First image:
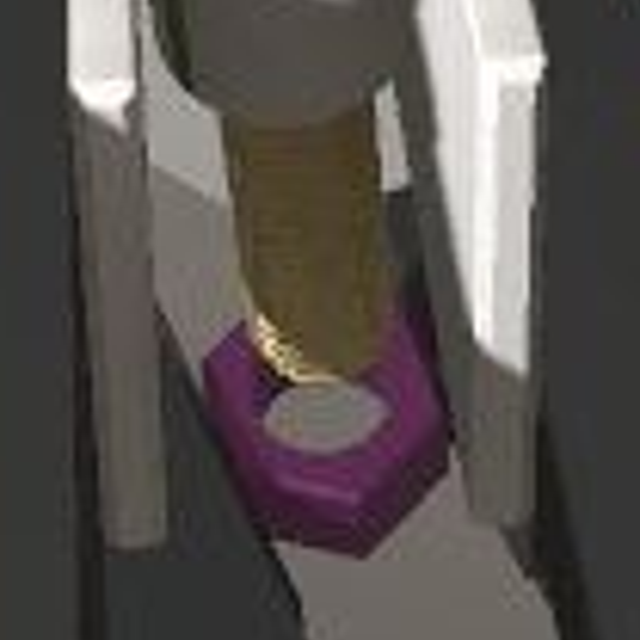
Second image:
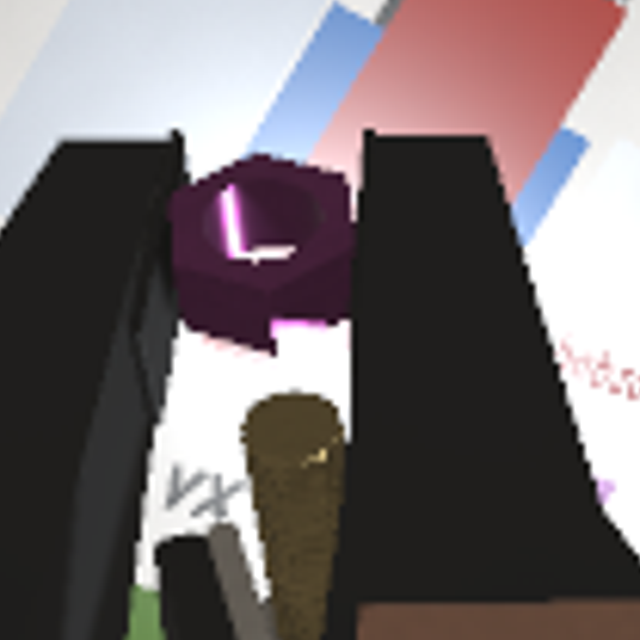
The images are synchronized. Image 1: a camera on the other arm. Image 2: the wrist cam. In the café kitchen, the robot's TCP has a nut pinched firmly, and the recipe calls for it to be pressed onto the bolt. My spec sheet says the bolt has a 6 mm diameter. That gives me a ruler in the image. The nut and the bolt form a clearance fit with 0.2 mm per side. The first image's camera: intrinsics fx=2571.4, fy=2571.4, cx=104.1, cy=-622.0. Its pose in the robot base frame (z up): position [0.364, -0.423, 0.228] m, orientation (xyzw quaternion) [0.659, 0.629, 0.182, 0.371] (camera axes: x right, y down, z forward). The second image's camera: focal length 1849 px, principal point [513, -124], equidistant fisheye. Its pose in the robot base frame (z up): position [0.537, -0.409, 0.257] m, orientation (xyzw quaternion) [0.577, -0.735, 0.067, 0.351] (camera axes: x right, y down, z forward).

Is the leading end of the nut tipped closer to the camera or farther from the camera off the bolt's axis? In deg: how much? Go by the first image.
0°

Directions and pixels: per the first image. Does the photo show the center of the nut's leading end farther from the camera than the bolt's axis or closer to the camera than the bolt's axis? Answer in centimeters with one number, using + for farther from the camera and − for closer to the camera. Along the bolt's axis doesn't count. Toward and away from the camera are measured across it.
0.22
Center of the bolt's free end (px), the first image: [321, 320]
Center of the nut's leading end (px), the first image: [320, 383]
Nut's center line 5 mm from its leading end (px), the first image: [327, 443]
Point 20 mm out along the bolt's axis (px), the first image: [349, 558]
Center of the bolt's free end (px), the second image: [291, 424]
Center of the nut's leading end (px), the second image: [271, 287]
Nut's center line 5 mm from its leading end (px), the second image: [261, 220]
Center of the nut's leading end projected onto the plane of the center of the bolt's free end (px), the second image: [287, 395]
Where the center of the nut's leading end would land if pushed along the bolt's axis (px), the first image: [307, 273]
